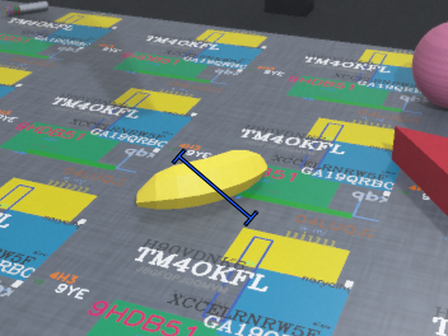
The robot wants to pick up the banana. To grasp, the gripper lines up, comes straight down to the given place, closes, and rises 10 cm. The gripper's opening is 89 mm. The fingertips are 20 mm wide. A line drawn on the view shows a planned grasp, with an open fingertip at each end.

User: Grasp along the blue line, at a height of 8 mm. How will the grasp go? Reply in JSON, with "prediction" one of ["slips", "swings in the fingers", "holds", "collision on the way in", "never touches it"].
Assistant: {"prediction": "holds"}
